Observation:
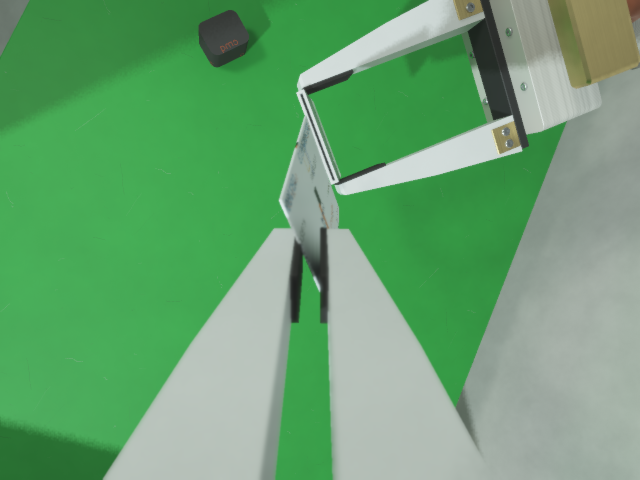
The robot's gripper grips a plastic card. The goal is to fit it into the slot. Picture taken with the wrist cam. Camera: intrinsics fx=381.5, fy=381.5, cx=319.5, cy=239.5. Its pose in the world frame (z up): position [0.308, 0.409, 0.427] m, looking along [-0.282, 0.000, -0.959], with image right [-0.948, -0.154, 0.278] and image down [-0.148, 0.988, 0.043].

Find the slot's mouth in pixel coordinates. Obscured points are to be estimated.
[317, 138]

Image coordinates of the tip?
[323, 165]

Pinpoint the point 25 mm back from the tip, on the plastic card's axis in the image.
[320, 186]

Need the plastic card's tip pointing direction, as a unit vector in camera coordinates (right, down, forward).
[0.06, -0.56, 0.82]

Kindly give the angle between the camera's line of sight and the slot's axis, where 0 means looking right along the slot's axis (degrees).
5 degrees

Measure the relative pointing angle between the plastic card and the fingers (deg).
10 degrees

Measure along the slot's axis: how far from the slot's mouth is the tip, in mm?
Can't tell exactly when looking along the axis: roughly 28 to 53 mm. A side view would settle it.

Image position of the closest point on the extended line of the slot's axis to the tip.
[311, 135]

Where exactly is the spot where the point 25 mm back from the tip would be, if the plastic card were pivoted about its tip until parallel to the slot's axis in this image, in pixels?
[319, 167]

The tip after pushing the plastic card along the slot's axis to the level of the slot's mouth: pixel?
[327, 163]

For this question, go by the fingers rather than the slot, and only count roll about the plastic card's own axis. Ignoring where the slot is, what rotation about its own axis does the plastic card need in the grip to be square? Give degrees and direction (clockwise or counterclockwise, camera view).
19° clockwise

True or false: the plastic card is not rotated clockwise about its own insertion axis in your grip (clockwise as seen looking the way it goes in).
True

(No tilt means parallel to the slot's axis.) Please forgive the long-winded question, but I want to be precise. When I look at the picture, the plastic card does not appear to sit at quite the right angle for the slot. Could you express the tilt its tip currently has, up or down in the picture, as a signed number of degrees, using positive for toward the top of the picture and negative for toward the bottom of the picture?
+21°

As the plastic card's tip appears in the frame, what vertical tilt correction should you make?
Tip tilted down

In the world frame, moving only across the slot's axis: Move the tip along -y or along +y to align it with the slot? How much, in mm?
-y, 14 mm

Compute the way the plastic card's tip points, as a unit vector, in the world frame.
[-0.20, -0.57, -0.80]

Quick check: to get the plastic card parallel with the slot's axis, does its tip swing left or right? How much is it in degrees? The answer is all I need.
right, 1 degree

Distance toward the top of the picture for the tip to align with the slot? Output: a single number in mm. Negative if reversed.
15

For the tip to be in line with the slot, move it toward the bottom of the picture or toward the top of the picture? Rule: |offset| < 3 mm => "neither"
up

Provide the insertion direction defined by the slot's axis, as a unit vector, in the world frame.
[-0.32, -0.24, -0.92]

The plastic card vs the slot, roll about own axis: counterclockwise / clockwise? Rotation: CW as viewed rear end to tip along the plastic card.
clockwise

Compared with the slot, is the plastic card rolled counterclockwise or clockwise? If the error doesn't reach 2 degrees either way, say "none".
clockwise

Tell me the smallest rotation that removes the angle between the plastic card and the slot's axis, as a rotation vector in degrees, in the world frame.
[19, 4, -8]
